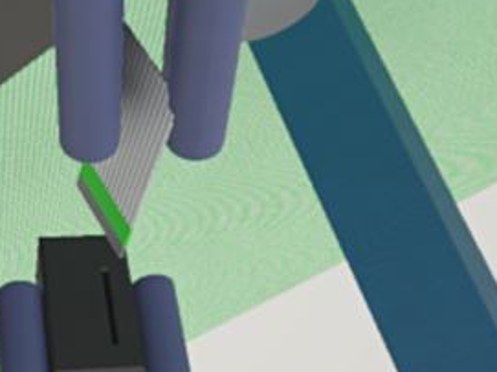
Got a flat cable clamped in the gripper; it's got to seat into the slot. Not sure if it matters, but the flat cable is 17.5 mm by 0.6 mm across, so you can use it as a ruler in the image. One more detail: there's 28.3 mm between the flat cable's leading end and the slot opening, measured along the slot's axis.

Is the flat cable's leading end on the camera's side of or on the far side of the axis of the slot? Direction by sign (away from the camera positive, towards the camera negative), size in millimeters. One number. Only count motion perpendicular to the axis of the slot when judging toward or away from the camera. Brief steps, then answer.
Tip at (98, 220), slot at (109, 305)
Gap along the axis ≈ 28.3 mm
Pushed straight in, it lands at (87, 304)
Its miss has a component of 2.8 px towards the camera
Scale that way ≈ 4.05 px/mm
Offset = 2.8 / 4.05 = 0.7 mm
Answer: -0.7

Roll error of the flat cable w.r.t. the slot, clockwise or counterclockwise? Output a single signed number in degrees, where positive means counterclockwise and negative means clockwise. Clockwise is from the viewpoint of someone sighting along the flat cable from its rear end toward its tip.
22

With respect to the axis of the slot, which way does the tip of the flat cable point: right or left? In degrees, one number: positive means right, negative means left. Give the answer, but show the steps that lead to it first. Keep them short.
Tip at (98, 220)
30 mm back along its center line: (131, 121)
If it were straight, that would be at (113, 108)
The difference has a component of 19.5 px right
At about 6.08 px/mm, that's 19.5 / 6.08 = 3.2 mm
Its rear end leans asin(3.2 / 30) = 6° that way, so its tip points left
Answer: -6

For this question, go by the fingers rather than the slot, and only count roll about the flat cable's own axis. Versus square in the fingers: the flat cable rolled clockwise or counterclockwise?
counterclockwise

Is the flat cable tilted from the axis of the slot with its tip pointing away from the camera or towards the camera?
away

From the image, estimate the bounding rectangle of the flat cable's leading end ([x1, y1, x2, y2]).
[75, 184, 122, 257]

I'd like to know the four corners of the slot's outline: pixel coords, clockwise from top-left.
(101, 269), (107, 269), (118, 342), (112, 343)

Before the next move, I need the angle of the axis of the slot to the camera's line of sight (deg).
34

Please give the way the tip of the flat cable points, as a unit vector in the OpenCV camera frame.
[-0.16, 0.59, 0.79]

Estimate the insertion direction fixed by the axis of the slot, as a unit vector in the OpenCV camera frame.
[-0.07, 0.66, 0.75]

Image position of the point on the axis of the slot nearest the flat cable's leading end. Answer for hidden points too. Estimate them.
(123, 221)
